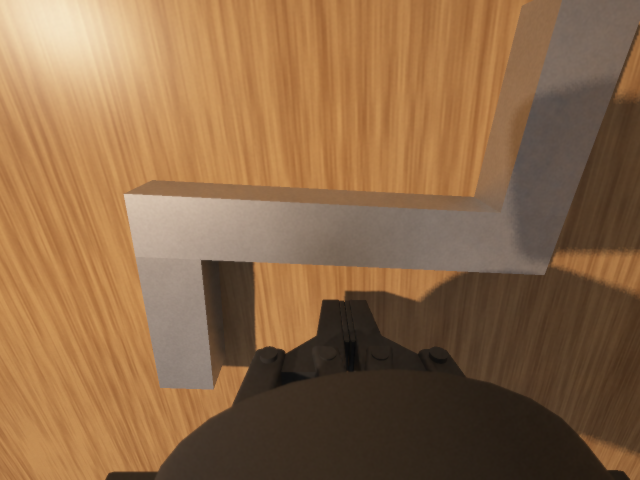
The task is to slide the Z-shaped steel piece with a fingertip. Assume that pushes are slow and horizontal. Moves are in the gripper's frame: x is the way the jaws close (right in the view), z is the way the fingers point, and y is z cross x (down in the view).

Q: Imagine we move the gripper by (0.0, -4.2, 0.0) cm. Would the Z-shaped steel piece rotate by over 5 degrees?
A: No.

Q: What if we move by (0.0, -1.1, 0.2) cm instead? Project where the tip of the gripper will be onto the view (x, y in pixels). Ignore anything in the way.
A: (344, 286)

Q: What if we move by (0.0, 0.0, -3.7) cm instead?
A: (355, 408)

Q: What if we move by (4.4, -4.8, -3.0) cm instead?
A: (573, 213)
